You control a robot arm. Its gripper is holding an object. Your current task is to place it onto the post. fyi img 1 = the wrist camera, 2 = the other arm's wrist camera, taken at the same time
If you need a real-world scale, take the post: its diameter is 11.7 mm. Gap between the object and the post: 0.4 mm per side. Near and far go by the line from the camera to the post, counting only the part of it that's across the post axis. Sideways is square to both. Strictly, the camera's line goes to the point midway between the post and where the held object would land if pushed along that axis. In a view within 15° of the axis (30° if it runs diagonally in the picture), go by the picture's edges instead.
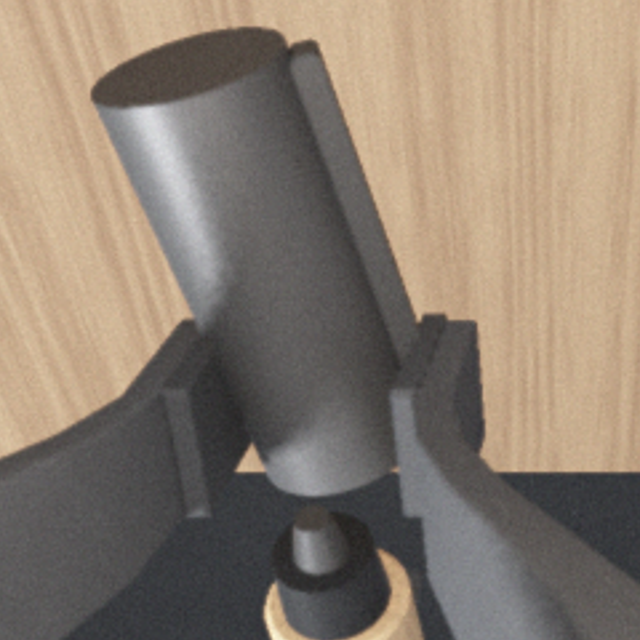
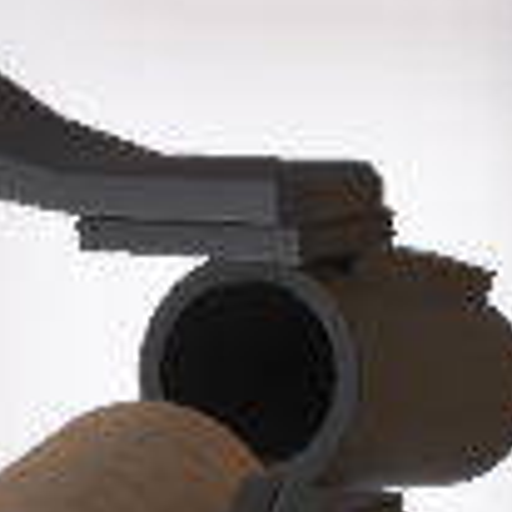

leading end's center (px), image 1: [347, 445]
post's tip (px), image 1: [311, 518]
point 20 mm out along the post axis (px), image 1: [267, 383]
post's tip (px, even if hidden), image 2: [199, 483]
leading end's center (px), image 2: [247, 374]
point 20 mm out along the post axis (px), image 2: [258, 424]
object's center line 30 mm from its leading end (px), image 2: [400, 384]
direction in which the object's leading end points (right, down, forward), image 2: [-0.20, 0.08, -0.98]
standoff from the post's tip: 10 mm
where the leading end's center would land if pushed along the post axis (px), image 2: [218, 400]
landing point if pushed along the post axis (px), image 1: [364, 507]
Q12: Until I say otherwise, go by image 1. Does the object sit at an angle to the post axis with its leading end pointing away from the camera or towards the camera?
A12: towards
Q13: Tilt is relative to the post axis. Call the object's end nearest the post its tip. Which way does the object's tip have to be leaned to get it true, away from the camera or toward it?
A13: Away
